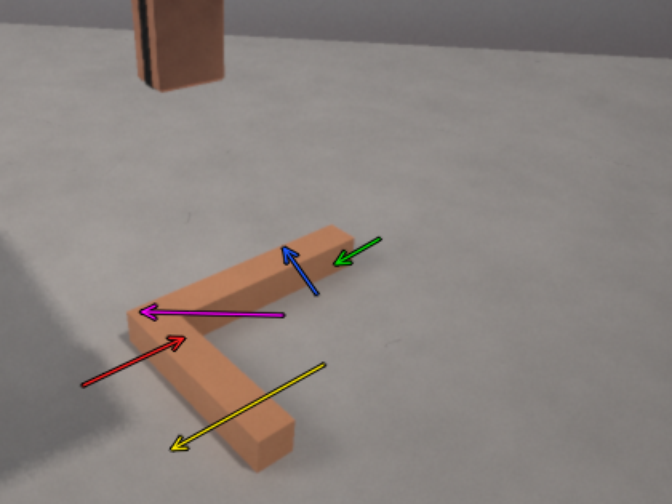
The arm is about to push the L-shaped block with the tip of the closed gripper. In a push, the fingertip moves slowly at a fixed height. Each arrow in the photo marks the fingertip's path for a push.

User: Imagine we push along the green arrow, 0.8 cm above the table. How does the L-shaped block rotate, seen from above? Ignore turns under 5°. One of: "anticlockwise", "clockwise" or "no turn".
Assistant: no turn
